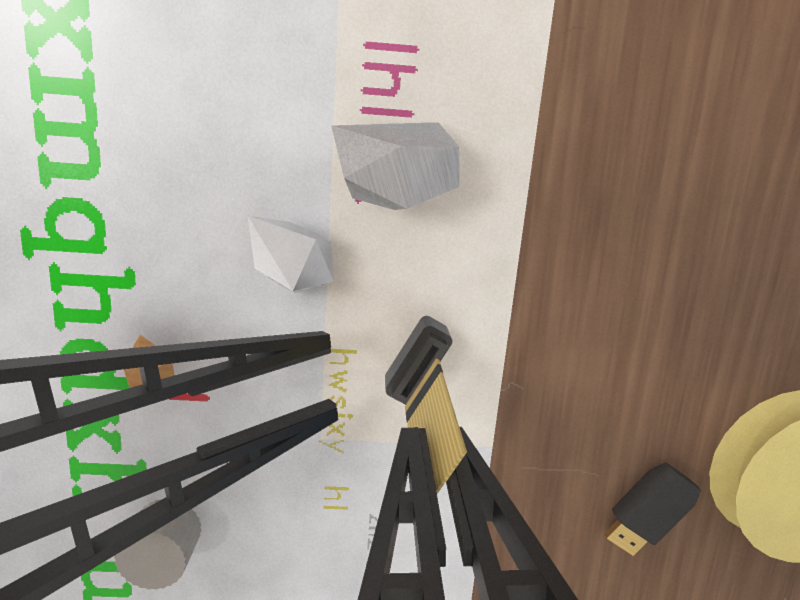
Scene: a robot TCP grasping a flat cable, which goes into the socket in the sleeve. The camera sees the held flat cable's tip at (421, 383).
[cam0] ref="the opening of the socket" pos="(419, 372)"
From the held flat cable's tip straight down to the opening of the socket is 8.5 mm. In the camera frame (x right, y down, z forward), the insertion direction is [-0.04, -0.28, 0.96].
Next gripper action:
It's lined up and straight, so push it straight in.
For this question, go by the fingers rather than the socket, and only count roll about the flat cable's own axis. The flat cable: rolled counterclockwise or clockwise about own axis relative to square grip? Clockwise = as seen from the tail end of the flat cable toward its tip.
Clockwise
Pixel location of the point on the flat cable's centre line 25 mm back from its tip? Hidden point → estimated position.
(429, 423)
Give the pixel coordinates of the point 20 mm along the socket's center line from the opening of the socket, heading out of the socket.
(425, 400)
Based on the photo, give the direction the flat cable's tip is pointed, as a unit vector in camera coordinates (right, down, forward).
[-0.04, -0.28, 0.96]
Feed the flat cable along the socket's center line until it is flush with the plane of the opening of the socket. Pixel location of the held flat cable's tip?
(419, 372)
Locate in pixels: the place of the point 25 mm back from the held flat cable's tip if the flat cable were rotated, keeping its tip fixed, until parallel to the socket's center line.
(429, 423)
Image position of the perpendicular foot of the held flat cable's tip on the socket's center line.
(422, 383)
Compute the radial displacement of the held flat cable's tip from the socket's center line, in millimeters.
0
